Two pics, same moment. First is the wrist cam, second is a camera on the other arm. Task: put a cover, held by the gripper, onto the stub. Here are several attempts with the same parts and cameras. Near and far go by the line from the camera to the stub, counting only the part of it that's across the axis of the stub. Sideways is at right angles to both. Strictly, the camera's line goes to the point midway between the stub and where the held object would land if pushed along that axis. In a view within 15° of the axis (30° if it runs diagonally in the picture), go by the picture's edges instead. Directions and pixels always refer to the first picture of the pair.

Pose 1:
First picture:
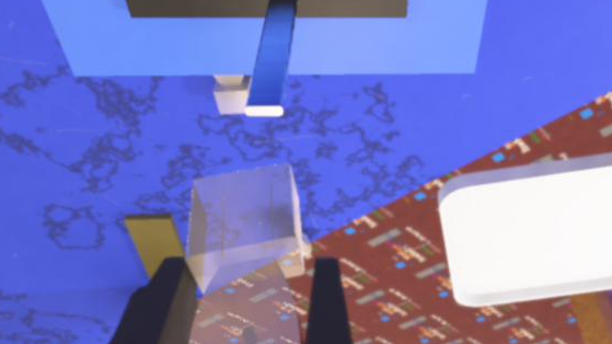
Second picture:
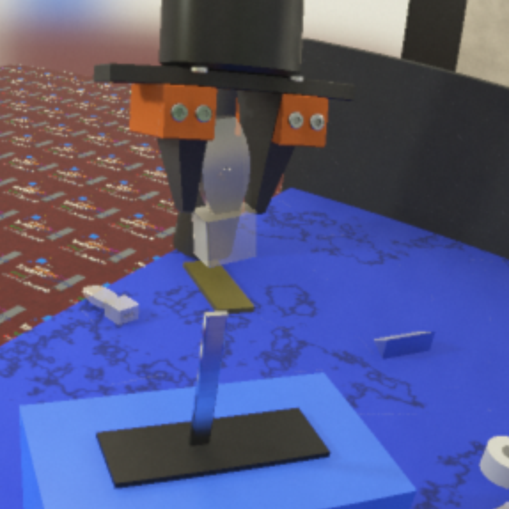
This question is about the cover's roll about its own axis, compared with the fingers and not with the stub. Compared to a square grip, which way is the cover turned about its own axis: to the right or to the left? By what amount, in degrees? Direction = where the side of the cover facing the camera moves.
left, 3°
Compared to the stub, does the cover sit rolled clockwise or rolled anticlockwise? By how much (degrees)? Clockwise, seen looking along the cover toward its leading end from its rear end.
anticlockwise, 4°

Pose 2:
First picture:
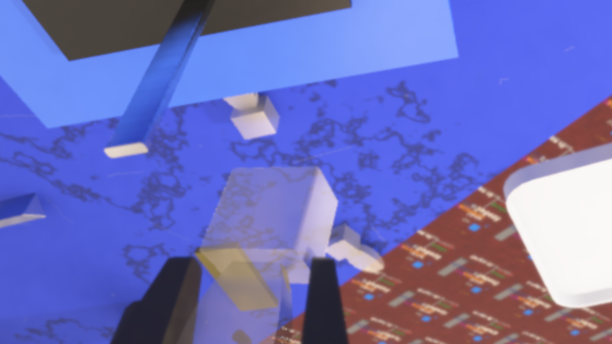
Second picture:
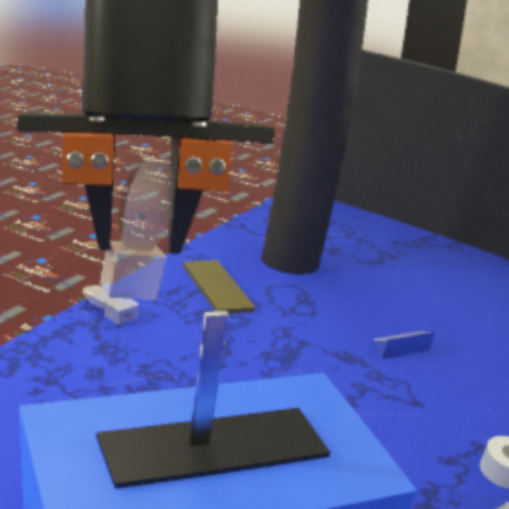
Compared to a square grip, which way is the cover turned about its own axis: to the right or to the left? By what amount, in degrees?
left, 15°
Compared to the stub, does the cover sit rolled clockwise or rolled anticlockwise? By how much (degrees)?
anticlockwise, 1°
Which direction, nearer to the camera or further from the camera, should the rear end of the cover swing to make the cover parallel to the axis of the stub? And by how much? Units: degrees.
nearer, 8°
